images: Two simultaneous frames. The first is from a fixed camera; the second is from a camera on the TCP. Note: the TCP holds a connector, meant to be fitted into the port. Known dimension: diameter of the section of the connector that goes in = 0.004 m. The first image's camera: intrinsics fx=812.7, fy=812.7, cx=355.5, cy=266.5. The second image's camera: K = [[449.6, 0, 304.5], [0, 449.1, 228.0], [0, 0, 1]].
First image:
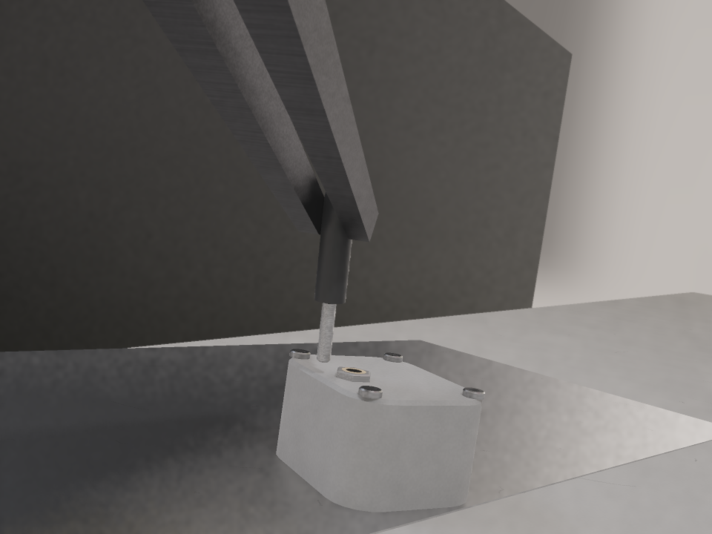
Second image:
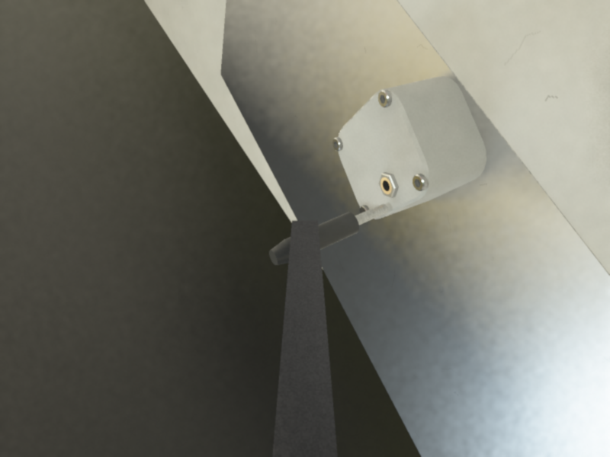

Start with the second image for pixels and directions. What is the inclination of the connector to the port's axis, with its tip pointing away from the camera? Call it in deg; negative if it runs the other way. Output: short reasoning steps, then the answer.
If it were straight, the connector would be seen about 57° from end-on
It's seen about 53° from end-on
Its back end leans 57 - 53 = 4° towards the camera, so its tip points away from the camera
=> 4
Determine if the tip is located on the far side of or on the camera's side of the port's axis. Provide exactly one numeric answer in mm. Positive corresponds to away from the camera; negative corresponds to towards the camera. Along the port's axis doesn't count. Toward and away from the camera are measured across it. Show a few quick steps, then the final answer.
The second image: tip at (385, 207), port at (386, 185)
The first image: tip at (323, 361), port at (353, 370)
Let g be the gap along the axis, d the offset away from the second image's camera, and s the offset downward in the second image
s ≈ 8.6 mm
In the second image it looks 3.0 mm out along the axis: 0.83 g + 0.56 d - 0.02 s = 3.0
In the first image it looks 1.4 mm out along the axis: 0.98 g + 0.18 d - 0.08 s = 1.4
Solving: g = 1.5 mm, d = 3.4 mm
=> 3.4
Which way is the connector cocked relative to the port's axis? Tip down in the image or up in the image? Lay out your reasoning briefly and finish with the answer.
Tip at (385, 207)
50 mm back along its center line: (284, 252)
If it were straight, that would be at (278, 245)
The difference has a component of 8.3 px down in the image
At about 2.69 px/mm, that's 8.3 / 2.69 = 3.1 mm
Its back end leans asin(3.1 / 50) = 4° that way, so its tip points up in the image
=> Up
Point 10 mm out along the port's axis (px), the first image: (358, 336)
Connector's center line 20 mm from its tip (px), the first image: (330, 293)
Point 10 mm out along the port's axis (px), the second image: (366, 192)
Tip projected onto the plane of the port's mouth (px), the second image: (388, 206)
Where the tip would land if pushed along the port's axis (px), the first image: (322, 366)
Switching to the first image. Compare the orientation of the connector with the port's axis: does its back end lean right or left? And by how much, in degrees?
2° left
